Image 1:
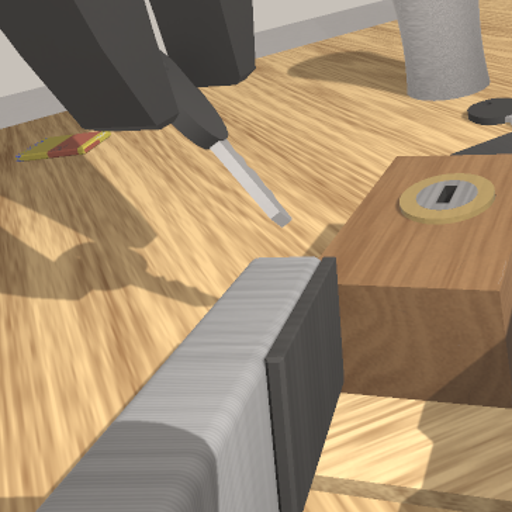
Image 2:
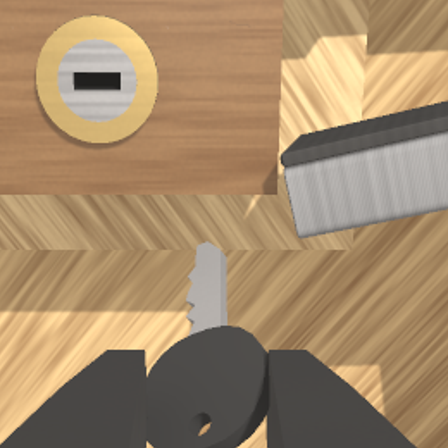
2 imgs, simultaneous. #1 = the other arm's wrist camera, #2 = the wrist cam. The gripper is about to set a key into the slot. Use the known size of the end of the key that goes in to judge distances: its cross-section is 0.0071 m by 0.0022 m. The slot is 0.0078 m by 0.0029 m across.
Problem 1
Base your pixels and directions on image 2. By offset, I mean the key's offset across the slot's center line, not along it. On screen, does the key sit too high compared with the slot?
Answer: No

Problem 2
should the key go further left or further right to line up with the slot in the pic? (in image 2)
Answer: further left

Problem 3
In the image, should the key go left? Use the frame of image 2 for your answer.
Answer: Yes

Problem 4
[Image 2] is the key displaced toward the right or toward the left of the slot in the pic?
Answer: toward the right

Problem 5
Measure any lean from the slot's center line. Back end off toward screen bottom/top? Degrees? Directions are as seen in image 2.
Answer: Toward screen bottom, 30°

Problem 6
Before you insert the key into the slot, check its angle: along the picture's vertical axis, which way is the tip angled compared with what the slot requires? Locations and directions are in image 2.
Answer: Up

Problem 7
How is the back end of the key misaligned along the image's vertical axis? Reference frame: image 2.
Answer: Tilted down

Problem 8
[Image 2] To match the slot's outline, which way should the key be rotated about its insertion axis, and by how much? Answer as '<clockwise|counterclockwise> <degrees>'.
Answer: clockwise 30

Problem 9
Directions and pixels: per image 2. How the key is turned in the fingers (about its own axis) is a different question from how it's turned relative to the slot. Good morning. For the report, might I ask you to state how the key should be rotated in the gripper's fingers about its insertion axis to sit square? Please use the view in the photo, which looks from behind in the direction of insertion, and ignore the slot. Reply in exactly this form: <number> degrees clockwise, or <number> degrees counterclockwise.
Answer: 30 degrees clockwise
